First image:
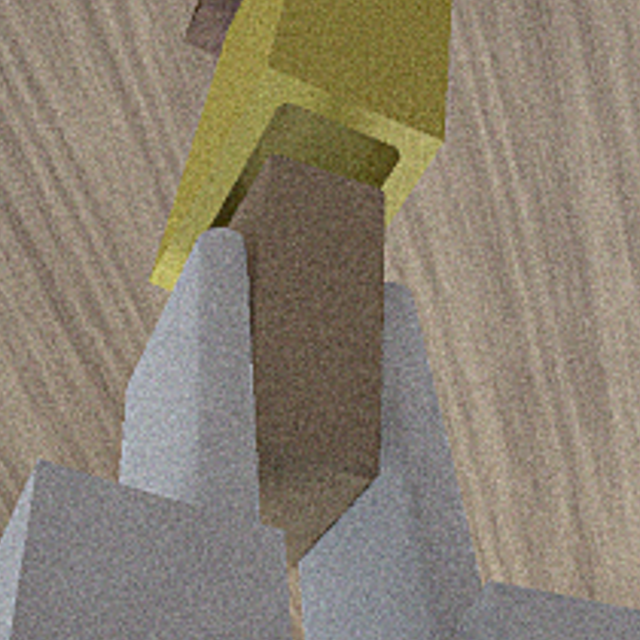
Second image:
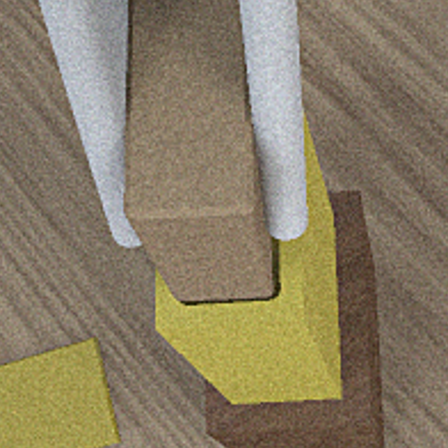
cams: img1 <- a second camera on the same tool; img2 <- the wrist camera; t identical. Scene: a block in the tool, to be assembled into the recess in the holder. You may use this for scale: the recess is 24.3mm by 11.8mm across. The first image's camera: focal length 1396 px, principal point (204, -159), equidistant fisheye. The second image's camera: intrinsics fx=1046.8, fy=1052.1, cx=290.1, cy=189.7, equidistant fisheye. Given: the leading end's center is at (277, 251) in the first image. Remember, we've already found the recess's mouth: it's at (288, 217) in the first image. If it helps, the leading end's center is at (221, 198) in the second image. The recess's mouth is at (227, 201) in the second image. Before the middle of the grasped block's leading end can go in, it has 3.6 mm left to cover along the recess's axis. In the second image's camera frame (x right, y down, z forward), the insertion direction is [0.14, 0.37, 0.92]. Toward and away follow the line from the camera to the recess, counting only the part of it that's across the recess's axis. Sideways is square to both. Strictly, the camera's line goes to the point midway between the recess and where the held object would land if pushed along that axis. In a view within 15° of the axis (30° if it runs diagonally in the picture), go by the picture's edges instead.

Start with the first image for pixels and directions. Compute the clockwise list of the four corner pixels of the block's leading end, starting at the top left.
(275, 154), (379, 189), (279, 335), (184, 305)
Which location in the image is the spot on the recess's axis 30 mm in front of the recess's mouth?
(234, 466)
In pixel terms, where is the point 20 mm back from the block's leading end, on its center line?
(260, 428)
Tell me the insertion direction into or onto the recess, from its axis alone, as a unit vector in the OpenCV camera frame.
[0.18, -0.42, 0.89]
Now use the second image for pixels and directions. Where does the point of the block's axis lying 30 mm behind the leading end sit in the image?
(187, 84)
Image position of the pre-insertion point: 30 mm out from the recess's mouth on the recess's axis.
(163, 79)
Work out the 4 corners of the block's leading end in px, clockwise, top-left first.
(178, 110), (261, 105), (267, 293), (179, 297)
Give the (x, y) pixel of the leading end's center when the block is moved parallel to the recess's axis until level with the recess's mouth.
(227, 210)
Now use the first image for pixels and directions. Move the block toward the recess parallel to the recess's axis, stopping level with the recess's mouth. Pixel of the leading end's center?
(283, 225)
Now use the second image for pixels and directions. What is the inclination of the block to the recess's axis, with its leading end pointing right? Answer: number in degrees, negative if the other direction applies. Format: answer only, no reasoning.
-4
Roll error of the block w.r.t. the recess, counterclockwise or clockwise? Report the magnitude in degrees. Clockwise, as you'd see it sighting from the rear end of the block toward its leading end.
0°
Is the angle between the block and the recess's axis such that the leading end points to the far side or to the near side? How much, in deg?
Far side, 5°
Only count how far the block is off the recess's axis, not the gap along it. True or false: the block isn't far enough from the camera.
True
